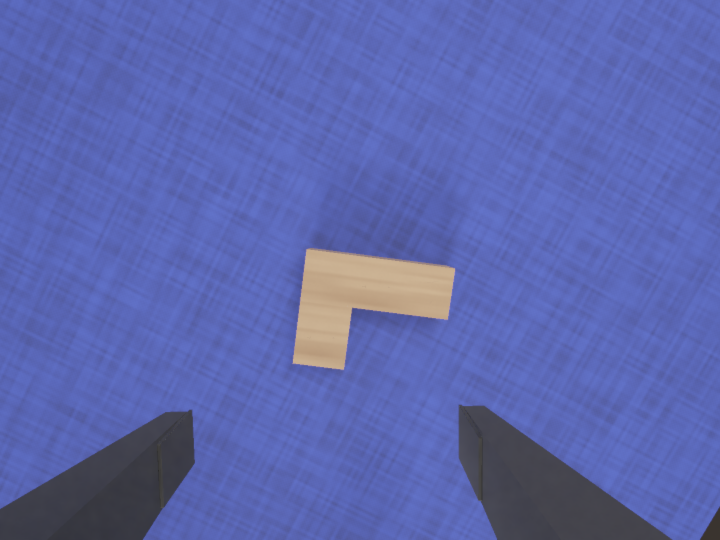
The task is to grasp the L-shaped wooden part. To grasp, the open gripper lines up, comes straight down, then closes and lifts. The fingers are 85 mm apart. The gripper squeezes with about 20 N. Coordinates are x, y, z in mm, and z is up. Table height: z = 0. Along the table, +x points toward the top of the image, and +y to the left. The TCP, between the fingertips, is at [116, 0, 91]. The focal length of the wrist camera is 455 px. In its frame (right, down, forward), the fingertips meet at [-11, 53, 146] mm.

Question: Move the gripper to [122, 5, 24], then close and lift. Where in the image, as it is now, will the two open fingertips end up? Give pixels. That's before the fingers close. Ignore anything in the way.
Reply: [233, 360] and [415, 357]

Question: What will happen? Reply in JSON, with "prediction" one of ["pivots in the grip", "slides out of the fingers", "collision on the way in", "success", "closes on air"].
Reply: {"prediction": "closes on air"}

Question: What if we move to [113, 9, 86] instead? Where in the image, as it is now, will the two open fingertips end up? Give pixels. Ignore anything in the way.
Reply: [172, 439] and [427, 433]

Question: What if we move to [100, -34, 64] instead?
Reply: [307, 445] and [527, 440]

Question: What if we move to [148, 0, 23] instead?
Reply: [243, 304] and [426, 301]

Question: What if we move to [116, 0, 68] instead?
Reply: [215, 409] and [444, 404]
